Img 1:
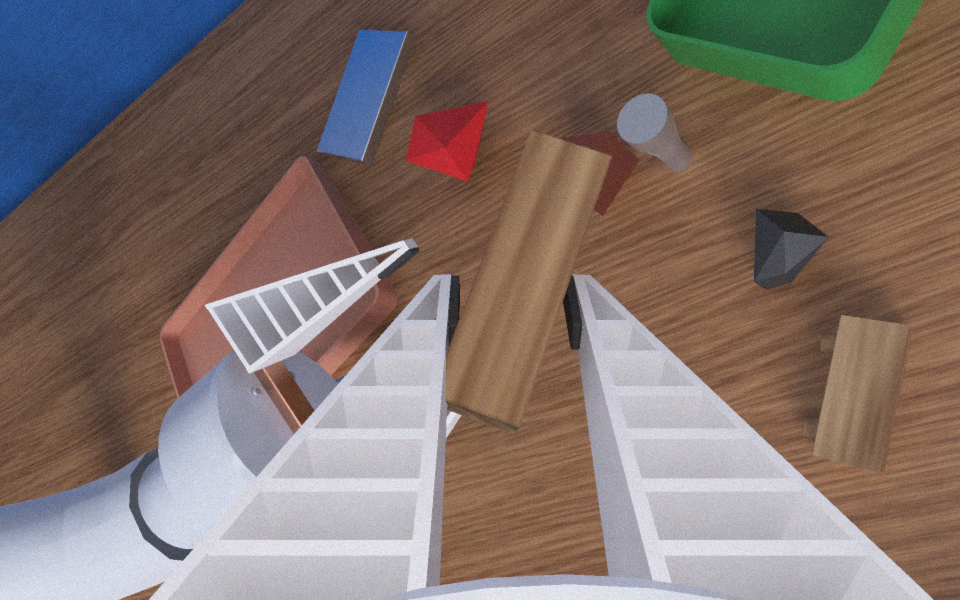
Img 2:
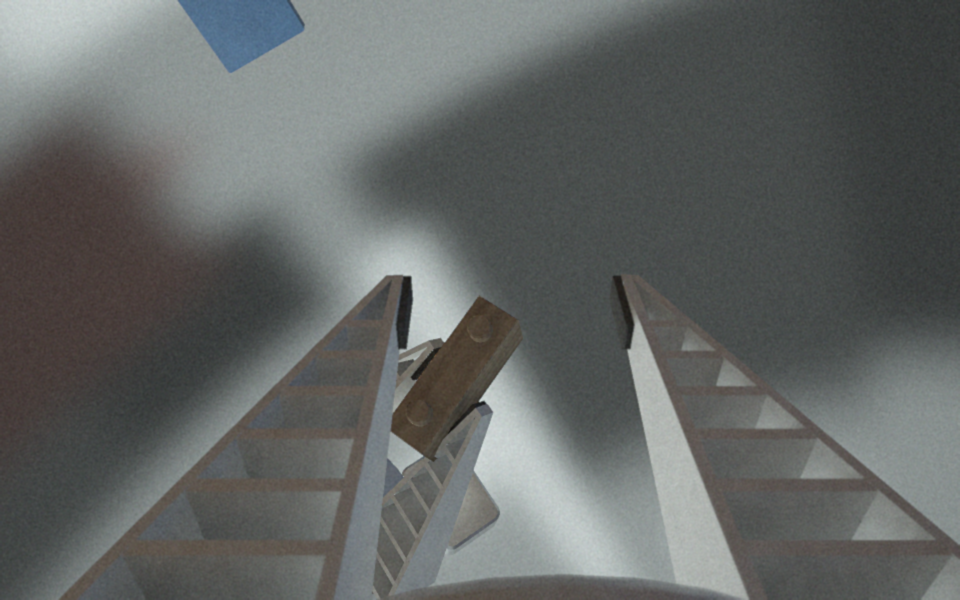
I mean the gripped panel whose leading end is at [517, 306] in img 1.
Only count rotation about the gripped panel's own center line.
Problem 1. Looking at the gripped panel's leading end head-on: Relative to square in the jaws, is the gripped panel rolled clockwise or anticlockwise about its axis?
Anticlockwise

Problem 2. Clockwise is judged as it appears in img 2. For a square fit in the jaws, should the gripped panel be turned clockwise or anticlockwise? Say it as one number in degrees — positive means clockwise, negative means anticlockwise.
20

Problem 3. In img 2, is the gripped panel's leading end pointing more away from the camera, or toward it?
Toward

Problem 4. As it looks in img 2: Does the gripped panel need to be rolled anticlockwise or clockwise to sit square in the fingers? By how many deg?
Clockwise, 20°

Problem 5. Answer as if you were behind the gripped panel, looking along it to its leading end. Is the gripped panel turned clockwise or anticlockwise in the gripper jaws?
Clockwise
